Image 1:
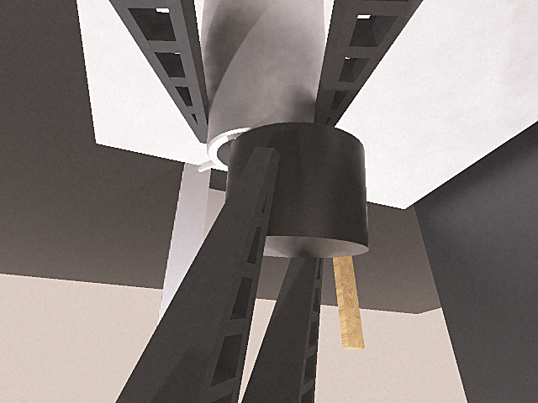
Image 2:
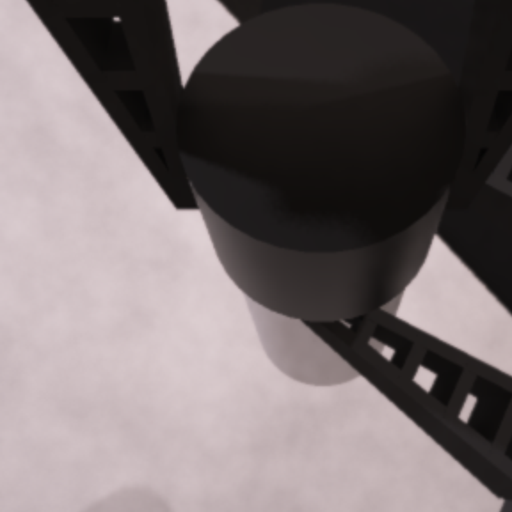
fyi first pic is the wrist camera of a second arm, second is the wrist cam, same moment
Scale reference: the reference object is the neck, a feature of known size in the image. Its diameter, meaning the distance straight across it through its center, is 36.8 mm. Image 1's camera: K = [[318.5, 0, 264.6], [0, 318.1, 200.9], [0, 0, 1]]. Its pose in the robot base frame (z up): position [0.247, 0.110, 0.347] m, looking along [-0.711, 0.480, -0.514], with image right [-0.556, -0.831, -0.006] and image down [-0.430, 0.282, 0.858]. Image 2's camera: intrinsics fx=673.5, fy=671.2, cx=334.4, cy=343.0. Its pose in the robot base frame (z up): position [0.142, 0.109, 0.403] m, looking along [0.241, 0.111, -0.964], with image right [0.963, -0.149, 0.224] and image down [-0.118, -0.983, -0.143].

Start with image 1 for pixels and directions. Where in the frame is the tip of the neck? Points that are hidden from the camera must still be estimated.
(260,157)
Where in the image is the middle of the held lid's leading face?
(295,155)
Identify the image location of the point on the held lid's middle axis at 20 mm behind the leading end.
(294,215)
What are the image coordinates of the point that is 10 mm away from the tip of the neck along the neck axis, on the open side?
(260,184)
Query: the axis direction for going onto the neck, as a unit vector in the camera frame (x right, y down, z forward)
[0.02, -0.95, 0.30]
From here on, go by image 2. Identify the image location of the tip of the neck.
(323,162)
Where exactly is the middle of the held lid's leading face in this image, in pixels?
(322,216)
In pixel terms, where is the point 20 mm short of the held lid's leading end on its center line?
(321,159)
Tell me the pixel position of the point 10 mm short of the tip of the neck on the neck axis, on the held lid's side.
(323,134)
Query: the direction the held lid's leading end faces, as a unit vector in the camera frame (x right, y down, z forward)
[-0.01, 0.29, 0.96]
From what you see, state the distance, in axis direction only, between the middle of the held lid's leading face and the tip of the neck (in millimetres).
1.8
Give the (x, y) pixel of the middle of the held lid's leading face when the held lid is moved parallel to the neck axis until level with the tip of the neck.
(322,220)
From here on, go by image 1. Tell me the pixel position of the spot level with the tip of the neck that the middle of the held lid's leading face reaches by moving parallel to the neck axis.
(295,150)
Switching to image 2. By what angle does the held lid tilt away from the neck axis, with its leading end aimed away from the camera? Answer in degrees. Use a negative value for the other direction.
-2
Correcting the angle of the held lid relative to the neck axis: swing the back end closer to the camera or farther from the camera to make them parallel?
closer
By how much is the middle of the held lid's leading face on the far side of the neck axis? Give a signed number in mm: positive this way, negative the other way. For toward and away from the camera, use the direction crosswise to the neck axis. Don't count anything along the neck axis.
-12.6
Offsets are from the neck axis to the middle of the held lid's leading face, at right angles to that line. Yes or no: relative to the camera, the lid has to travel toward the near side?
No
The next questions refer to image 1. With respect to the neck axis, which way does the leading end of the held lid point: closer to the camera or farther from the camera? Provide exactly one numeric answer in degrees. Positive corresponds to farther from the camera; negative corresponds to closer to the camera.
-1
